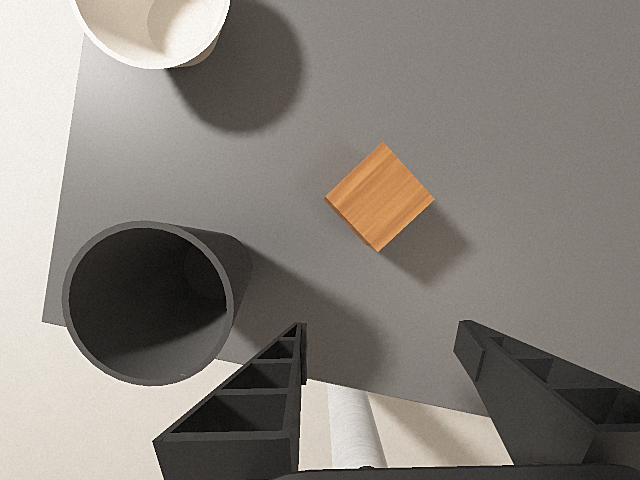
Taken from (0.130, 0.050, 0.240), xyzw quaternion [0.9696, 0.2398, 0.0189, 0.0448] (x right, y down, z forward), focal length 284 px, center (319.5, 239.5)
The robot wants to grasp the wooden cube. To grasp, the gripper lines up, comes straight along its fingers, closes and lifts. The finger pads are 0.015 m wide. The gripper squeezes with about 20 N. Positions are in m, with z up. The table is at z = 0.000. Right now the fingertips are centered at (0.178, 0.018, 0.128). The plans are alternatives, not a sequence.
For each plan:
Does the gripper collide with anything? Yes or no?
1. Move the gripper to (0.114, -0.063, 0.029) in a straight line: Yes
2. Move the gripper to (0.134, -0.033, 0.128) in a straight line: No
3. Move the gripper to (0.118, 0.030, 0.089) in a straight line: Yes
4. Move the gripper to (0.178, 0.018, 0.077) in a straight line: No
